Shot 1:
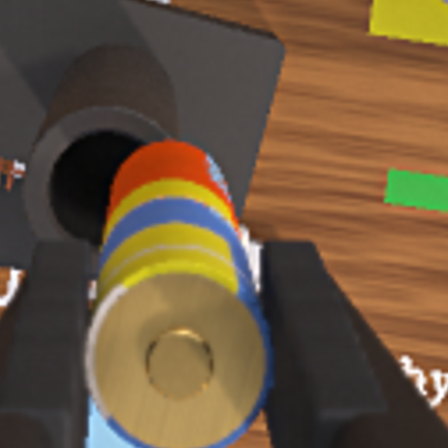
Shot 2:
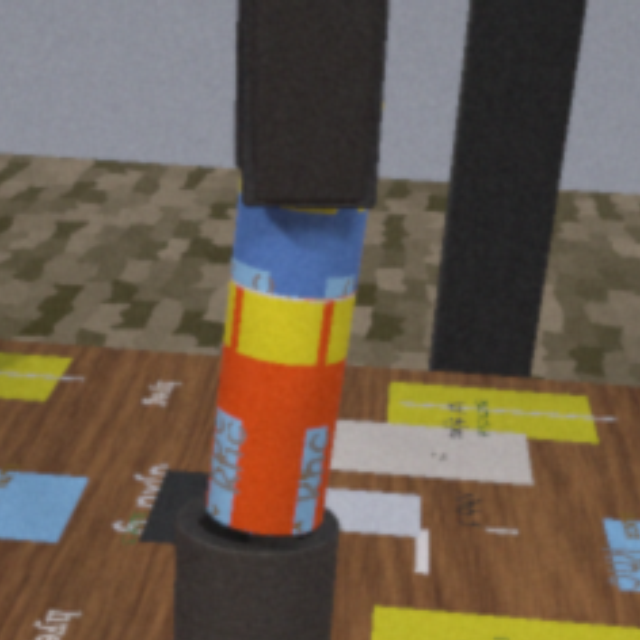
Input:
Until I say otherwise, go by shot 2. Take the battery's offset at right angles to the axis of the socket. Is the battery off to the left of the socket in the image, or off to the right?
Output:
It's off to the right.
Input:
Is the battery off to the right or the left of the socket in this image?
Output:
The right
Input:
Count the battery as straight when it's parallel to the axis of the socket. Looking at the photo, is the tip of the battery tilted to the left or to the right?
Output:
To the left.
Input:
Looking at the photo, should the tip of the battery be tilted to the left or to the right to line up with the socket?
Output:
To the right.
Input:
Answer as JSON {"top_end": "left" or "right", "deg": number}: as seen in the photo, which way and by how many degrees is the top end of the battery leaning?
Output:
{"top_end": "right", "deg": 4}
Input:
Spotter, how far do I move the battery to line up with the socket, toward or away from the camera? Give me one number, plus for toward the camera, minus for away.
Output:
-11.7 mm
